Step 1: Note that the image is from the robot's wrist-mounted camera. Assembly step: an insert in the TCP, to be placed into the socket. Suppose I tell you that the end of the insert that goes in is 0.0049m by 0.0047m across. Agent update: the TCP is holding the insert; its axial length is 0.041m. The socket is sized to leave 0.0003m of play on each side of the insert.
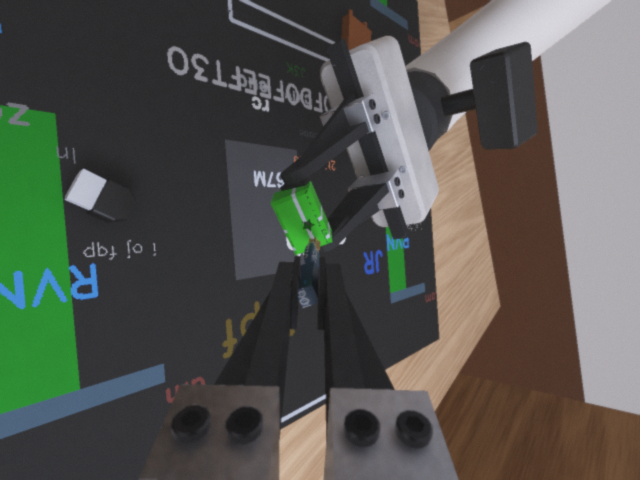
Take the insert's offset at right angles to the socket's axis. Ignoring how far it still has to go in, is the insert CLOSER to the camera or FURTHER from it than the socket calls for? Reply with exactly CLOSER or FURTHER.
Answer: FURTHER

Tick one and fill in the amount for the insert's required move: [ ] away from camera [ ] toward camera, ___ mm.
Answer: Toward camera, 6 mm

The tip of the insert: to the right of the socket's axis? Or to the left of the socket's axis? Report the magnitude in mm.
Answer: 3 mm right

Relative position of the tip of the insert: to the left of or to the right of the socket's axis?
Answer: Right

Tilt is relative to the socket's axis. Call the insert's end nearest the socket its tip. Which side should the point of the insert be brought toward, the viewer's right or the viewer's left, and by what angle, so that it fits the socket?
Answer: The viewer's left, 3°

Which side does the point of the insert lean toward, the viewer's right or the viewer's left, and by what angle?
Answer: The viewer's right, 3°
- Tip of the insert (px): (314, 241)
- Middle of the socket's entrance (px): (307, 225)
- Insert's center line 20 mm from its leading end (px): (311, 264)
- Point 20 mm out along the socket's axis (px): (306, 245)
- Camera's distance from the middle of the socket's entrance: 15.3 cm
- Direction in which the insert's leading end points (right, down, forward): [0.04, -0.43, 0.90]
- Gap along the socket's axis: 4 mm
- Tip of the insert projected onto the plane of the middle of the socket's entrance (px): (314, 238)
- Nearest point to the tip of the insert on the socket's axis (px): (307, 228)
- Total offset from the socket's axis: 7 mm
